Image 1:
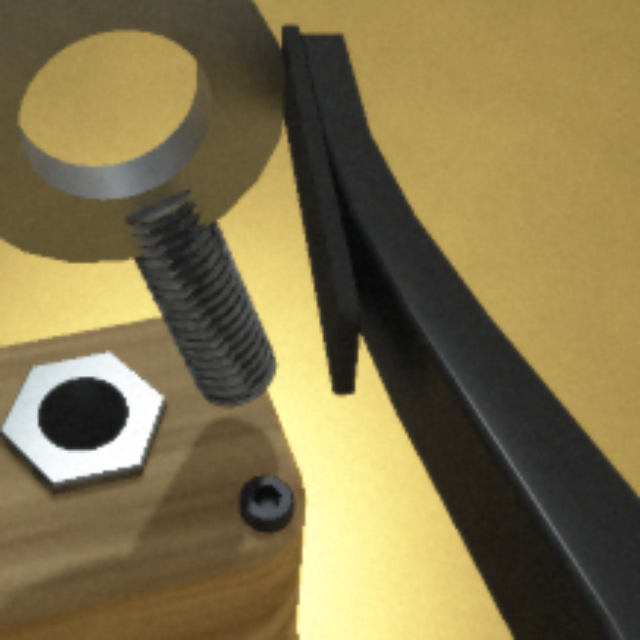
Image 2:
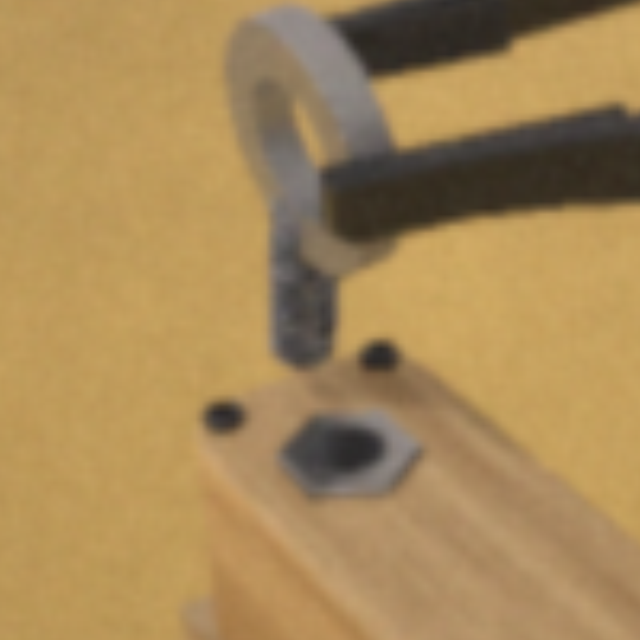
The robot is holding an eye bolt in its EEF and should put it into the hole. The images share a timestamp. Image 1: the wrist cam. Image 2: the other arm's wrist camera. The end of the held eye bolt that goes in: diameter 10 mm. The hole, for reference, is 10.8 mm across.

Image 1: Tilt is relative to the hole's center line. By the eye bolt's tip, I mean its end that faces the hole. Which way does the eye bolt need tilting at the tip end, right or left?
Left
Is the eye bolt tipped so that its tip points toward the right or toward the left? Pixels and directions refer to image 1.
Its tip points toward the right.
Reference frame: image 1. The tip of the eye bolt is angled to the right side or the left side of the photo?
It is angled to the right side.
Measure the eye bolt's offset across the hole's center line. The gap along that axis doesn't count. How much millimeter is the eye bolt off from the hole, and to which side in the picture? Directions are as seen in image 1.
18.1 mm to the right
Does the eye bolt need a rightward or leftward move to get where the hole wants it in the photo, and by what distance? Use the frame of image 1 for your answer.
Leftward, 18.1 mm
